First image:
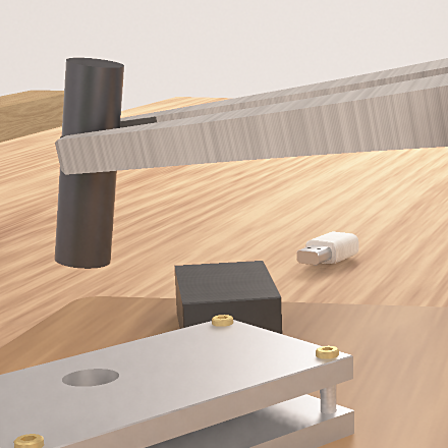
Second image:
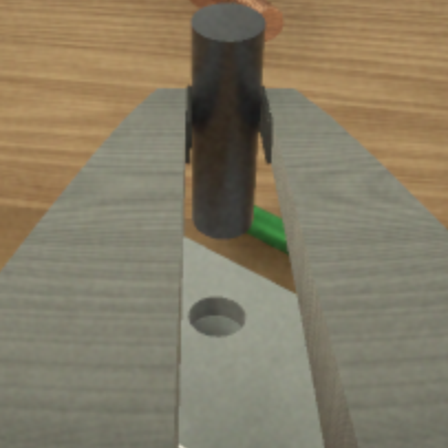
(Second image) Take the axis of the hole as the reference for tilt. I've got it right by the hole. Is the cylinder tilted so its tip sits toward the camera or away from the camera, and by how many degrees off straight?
Tip away from the camera, 8°
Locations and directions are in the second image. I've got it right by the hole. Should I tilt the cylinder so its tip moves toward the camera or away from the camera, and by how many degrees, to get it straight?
Tip toward the camera, 8°
